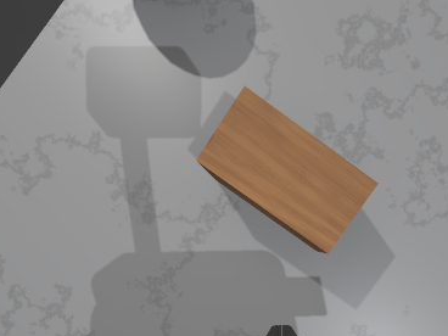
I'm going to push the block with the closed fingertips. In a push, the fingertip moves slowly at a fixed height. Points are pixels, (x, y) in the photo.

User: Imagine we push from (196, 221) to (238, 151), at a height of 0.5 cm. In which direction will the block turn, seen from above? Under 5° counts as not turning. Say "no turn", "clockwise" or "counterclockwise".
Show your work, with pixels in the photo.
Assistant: In the photo, it goes mostly up.
The center of mass is at (286, 181). Projected to the push's height, it's at (285, 187).
The push's line passes left of the center of mass.
Pushing up, left of the center of mass, turns it clockwise.
Answer: clockwise
